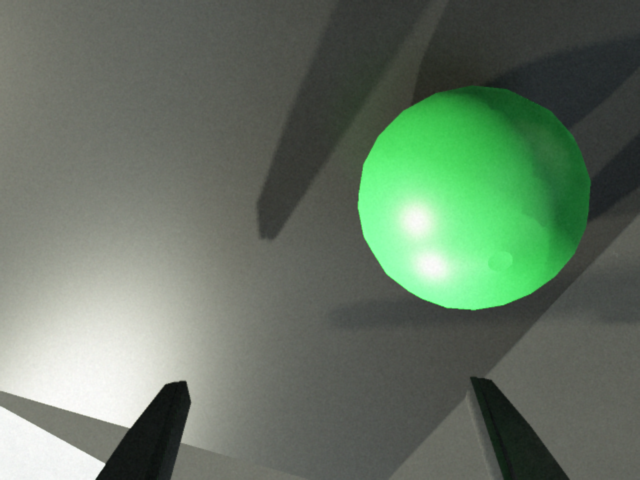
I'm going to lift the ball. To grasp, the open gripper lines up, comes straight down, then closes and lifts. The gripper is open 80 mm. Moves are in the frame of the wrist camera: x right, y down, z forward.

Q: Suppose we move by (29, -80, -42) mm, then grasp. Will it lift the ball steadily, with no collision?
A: No
